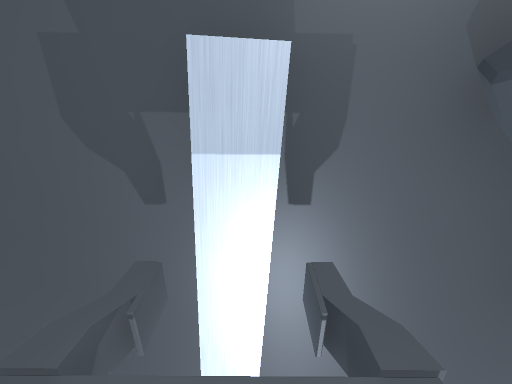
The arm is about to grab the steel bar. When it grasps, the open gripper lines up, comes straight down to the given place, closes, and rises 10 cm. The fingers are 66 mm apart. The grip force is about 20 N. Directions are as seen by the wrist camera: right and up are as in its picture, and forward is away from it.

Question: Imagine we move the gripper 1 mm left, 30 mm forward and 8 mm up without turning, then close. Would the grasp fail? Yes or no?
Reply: No

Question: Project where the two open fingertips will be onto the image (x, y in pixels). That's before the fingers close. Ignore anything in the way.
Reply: [181, 249] and [292, 250]

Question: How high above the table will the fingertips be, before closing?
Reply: 7 mm

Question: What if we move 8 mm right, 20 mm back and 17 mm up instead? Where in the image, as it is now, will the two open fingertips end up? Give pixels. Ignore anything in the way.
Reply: [167, 257] and [334, 257]

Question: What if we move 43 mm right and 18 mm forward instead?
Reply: [254, 268] and [375, 269]

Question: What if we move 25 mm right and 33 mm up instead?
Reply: [218, 211] and [357, 212]

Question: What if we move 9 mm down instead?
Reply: [165, 300] and [304, 300]
